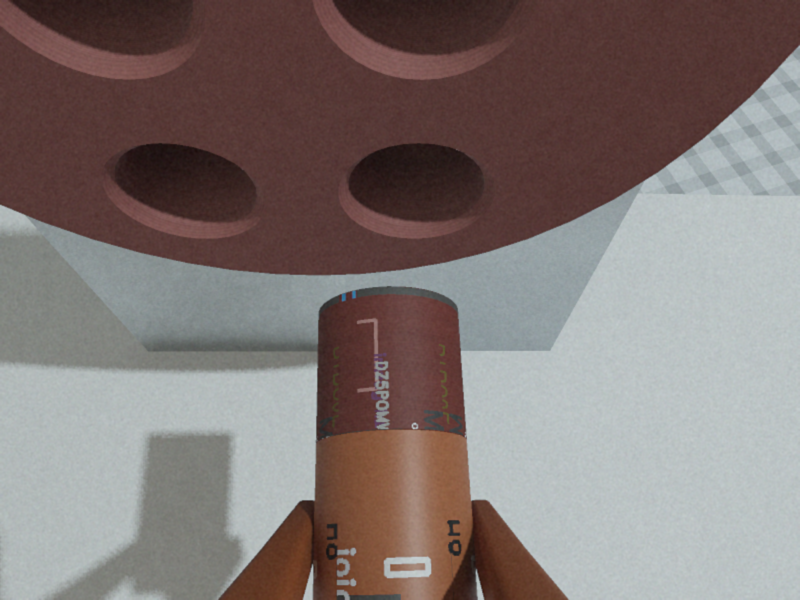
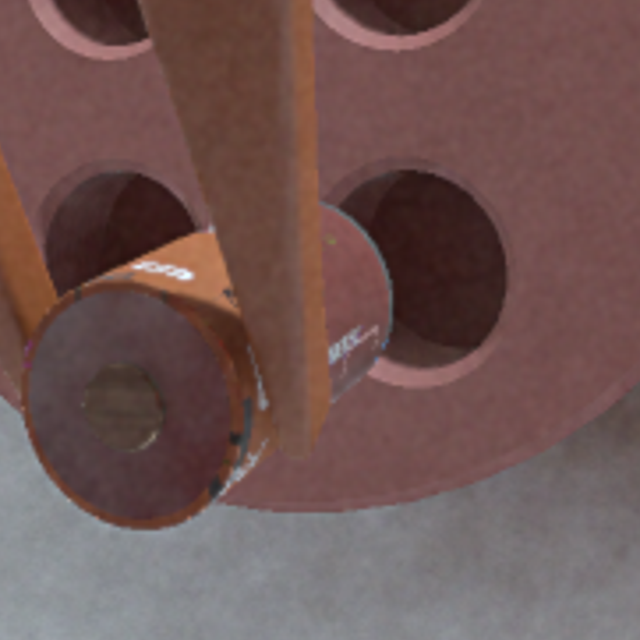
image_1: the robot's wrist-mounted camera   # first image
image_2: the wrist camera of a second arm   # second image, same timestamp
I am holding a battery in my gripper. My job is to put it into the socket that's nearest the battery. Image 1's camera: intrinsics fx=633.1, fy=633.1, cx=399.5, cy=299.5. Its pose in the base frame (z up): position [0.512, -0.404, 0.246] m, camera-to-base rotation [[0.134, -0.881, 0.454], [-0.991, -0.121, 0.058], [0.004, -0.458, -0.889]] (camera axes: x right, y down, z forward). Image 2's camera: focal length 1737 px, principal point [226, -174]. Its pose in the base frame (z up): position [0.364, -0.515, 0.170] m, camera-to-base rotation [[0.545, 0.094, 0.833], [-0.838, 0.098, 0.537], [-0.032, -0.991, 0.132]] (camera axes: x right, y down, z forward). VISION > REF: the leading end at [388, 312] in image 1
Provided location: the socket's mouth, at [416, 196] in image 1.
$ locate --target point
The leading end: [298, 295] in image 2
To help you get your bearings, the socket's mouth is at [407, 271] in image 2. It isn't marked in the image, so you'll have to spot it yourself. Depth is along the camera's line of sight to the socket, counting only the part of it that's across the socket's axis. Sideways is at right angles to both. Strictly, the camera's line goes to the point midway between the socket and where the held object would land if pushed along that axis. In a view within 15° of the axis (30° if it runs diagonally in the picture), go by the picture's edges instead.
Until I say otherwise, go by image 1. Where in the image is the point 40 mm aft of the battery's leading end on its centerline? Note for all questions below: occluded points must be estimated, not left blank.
[393, 541]
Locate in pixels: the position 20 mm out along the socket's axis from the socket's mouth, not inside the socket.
[418, 280]
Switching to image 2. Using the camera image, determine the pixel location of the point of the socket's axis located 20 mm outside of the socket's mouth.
[357, 289]
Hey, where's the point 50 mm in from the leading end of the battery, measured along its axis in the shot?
[127, 404]
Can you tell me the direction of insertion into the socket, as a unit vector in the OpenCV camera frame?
[0.42, 0.11, 0.90]
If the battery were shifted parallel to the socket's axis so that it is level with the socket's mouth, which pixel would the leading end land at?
[370, 270]
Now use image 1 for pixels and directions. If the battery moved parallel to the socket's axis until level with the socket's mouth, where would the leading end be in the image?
[389, 196]
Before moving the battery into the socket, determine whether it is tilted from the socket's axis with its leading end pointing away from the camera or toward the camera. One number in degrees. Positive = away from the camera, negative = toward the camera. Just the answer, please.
-5
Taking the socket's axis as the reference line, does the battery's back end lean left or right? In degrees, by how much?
right, 1 degree
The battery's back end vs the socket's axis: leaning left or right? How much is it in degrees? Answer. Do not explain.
right, 1 degree
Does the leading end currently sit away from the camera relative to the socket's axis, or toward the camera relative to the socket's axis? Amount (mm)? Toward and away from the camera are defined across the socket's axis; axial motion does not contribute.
toward, 0.1 mm
